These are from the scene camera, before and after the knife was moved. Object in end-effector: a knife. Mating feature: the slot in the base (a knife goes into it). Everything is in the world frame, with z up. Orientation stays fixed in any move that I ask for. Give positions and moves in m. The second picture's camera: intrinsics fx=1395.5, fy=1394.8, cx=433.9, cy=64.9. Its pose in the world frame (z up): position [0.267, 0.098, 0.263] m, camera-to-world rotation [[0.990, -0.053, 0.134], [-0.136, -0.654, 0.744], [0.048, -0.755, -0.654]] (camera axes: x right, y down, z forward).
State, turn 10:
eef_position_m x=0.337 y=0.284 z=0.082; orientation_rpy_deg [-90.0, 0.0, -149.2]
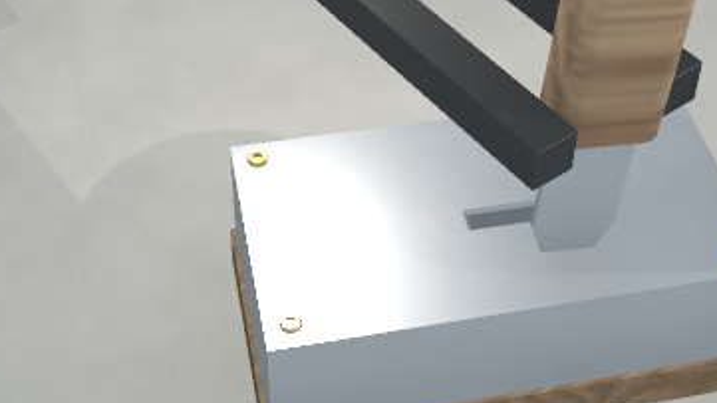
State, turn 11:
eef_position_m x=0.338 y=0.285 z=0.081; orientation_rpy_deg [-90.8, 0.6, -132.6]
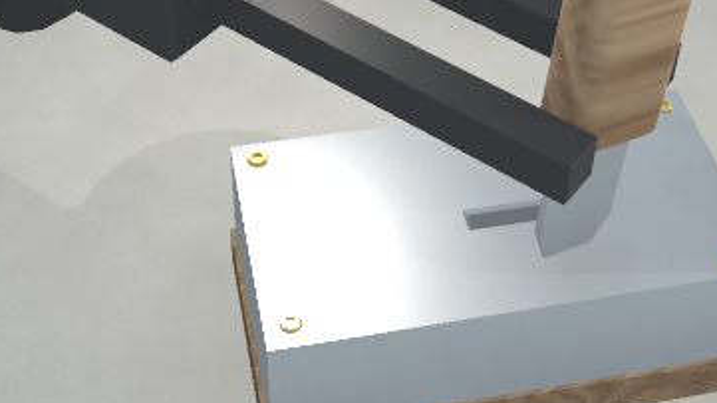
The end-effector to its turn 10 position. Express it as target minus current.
x=-0.001 y=-0.001 z=0.001

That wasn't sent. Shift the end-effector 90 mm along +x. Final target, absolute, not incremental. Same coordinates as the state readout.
x=0.428 y=0.285 z=0.081
